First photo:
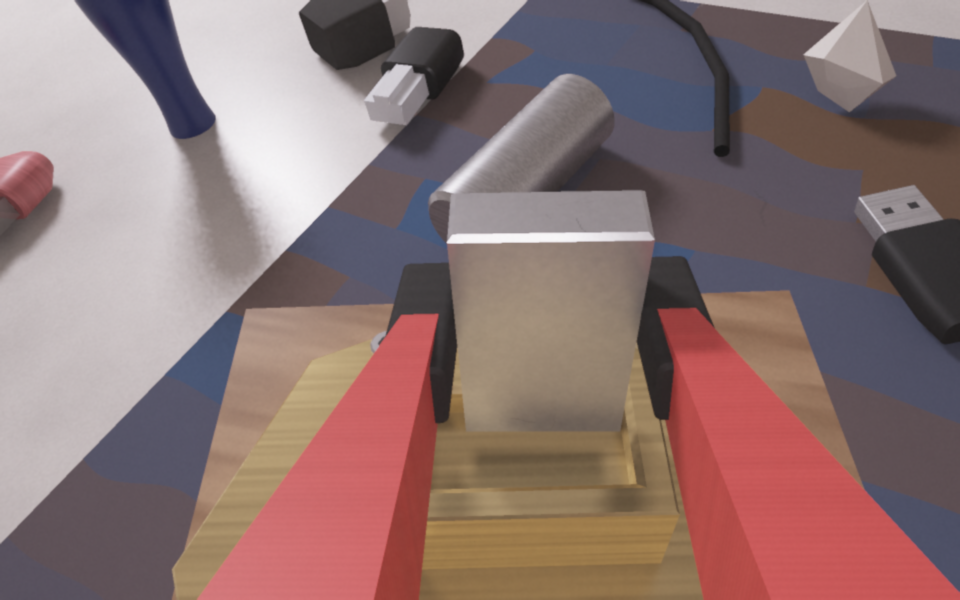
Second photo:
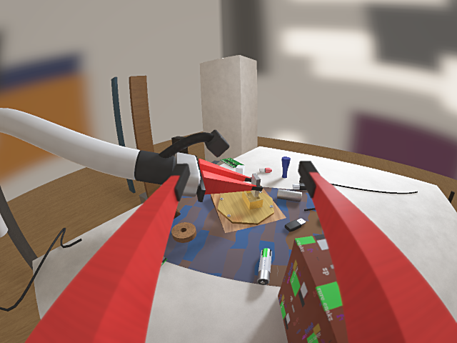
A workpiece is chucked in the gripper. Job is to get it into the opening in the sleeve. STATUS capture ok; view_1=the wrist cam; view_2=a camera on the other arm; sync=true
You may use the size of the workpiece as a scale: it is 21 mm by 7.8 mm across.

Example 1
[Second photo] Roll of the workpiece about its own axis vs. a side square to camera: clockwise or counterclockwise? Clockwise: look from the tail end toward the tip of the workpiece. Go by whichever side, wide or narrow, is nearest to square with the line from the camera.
Counterclockwise

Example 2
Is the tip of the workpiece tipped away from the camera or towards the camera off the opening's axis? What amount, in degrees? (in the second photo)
1° towards

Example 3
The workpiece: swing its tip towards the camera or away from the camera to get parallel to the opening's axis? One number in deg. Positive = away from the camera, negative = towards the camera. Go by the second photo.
1

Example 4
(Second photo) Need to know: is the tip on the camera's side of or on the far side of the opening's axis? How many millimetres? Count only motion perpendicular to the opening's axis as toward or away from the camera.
0.9 mm to the camera's side

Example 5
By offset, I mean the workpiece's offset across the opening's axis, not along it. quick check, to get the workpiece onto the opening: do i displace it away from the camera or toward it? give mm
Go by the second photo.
away from the camera, 0.9 mm

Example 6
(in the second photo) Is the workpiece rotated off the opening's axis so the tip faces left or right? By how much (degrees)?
2° left

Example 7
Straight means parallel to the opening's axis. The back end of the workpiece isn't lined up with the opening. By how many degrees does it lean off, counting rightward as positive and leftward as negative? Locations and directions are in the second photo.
+2°

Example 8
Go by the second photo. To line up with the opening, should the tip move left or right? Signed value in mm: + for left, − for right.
2.7

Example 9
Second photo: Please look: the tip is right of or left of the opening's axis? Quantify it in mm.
2.7 mm right

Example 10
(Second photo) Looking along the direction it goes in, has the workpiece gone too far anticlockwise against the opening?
No

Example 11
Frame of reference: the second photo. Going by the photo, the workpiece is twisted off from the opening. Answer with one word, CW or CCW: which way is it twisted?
CW
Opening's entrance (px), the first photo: (528, 433)
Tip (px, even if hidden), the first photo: (541, 410)
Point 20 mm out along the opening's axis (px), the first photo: (529, 349)
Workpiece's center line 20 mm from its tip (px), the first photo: (545, 316)
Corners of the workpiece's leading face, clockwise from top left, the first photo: (472, 391), (610, 390), (614, 430), (470, 430)
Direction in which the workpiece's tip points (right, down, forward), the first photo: [0.04, 0.68, 0.74]
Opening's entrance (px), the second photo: (252, 194)
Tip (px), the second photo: (254, 193)
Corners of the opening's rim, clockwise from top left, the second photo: (245, 191), (253, 189), (259, 198), (251, 200)
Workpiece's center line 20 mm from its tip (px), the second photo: (255, 184)
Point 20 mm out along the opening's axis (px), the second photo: (253, 185)
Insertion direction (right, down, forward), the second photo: [0.00, 0.87, 0.48]
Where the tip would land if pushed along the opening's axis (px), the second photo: (254, 195)
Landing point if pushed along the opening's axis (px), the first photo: (541, 420)
